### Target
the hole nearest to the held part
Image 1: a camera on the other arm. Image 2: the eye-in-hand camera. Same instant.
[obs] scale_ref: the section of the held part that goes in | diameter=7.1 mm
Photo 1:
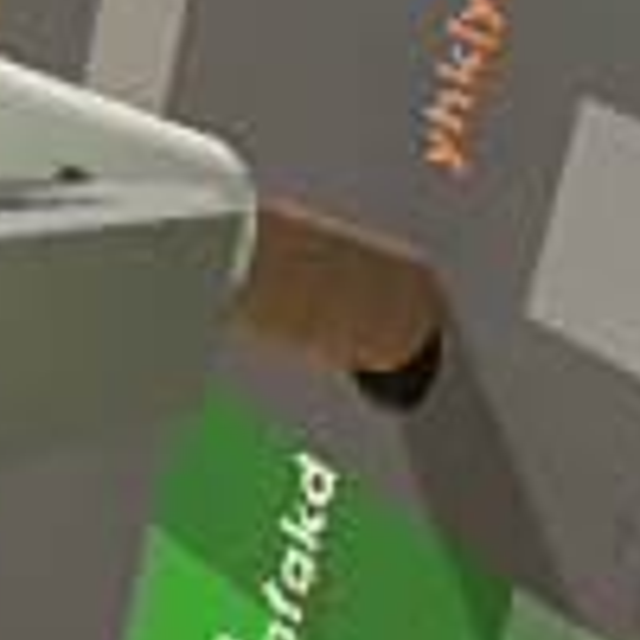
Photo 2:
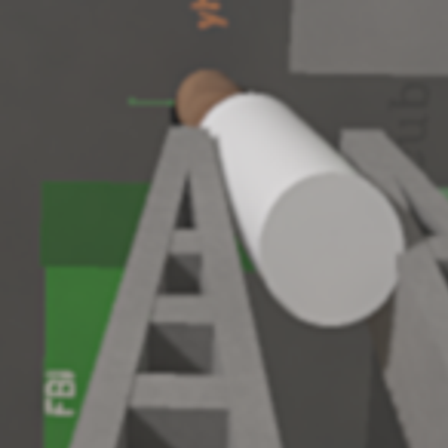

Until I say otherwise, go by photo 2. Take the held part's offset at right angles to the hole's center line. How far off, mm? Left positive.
-0.7 mm
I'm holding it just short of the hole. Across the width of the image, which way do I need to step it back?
To the left.
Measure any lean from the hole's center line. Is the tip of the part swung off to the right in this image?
No.
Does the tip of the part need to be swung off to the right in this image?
Yes.
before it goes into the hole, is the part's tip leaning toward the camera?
no
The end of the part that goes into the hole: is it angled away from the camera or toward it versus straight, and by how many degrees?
Away from the camera, 14.5°
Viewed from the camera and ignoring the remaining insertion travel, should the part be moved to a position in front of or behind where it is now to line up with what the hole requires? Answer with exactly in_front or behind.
behind
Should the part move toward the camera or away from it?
away
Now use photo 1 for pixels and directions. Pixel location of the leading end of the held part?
[388, 308]
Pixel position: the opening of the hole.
[392, 345]
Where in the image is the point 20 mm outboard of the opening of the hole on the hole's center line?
[99, 360]
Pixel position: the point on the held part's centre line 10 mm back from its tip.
[274, 272]
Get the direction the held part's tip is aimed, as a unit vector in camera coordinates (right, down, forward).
[0.71, 0.16, 0.69]
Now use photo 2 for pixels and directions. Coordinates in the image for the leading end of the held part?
[208, 102]
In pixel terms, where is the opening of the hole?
[205, 116]
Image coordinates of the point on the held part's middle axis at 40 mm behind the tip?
[328, 244]
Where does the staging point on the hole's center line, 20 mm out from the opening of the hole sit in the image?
[229, 233]
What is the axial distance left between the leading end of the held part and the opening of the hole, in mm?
1.1 mm
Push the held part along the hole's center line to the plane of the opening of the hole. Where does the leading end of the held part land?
[207, 96]
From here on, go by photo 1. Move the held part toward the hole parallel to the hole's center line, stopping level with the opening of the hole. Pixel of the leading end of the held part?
[404, 308]
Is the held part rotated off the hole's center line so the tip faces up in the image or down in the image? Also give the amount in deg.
Down, 12.4°
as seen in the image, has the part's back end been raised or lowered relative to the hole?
it's been raised.
